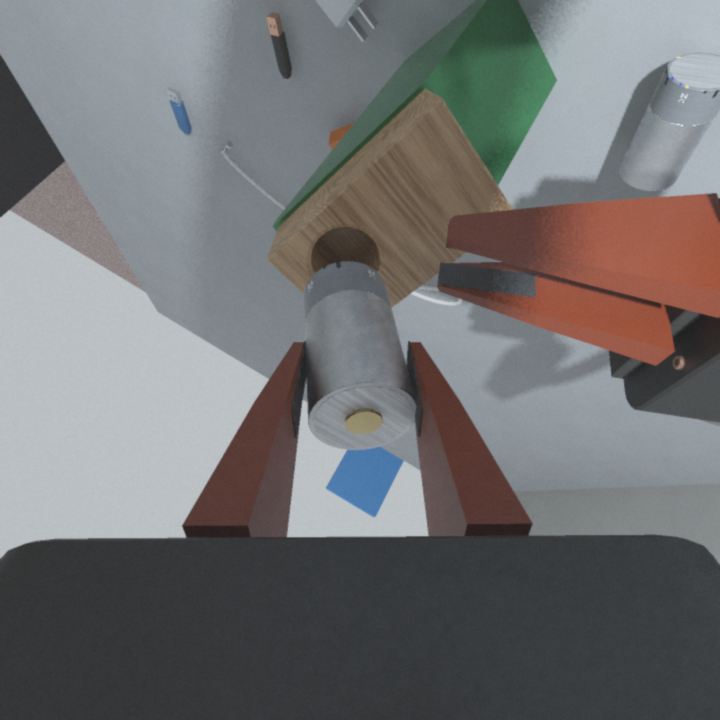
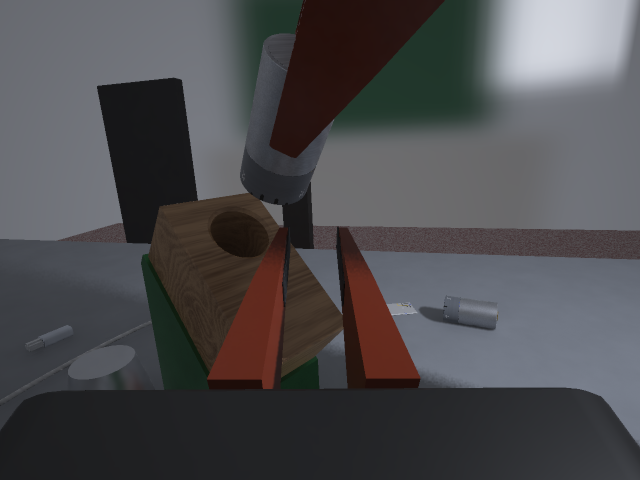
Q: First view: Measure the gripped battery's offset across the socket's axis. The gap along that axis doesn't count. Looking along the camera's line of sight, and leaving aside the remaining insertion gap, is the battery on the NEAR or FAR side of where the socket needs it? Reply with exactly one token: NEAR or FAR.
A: NEAR

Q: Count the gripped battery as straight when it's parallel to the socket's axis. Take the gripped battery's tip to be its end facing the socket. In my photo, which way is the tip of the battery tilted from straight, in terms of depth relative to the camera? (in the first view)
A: Toward the camera

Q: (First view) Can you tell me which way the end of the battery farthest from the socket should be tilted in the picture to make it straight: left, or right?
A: Left

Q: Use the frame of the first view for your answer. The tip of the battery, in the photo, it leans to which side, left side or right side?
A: left

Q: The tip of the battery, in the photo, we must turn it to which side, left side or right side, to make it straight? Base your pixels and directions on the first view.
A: right
